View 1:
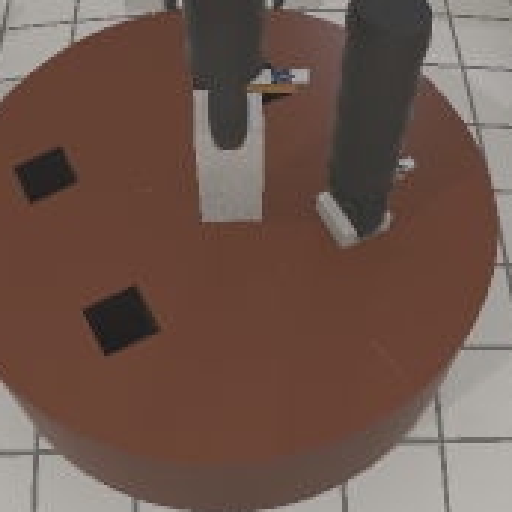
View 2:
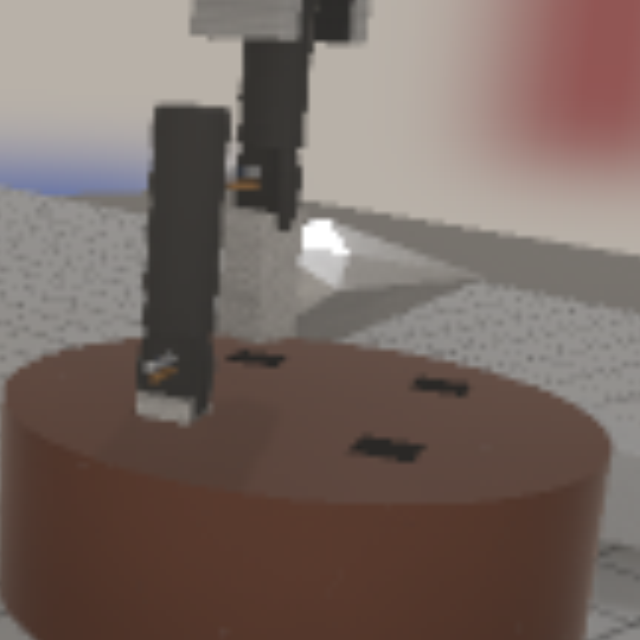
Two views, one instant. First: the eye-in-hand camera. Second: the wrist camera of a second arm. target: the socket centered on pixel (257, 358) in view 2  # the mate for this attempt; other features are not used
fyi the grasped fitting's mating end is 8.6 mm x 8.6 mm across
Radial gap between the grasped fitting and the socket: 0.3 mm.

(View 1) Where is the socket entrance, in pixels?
(120, 320)
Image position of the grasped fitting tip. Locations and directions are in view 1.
(231, 197)
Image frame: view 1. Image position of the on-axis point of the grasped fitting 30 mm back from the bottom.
(226, 55)
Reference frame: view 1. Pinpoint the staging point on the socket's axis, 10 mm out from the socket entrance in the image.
(110, 288)
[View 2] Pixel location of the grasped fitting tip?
(254, 335)
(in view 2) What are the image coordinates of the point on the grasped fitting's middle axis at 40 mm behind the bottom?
(274, 79)
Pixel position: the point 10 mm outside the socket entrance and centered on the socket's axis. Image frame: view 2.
(261, 303)
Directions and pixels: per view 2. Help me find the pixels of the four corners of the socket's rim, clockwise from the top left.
(224, 360), (241, 350), (289, 357), (274, 367)
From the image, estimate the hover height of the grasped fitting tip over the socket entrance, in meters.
0.009 m
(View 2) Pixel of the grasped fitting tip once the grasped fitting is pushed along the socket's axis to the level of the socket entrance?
(250, 391)
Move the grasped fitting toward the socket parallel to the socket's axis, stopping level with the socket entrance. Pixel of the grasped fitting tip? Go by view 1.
(232, 231)
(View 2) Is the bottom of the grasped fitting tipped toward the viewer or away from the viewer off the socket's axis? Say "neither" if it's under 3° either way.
neither
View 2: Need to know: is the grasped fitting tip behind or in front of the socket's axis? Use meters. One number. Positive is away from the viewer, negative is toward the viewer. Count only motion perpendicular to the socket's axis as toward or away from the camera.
-0.023
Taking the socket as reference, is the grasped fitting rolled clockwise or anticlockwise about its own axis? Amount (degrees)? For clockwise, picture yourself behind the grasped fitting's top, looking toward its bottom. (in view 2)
Clockwise, 25.5°
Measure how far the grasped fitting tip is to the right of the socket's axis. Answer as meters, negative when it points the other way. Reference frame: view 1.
+0.019
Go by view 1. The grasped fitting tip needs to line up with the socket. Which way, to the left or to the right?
Left
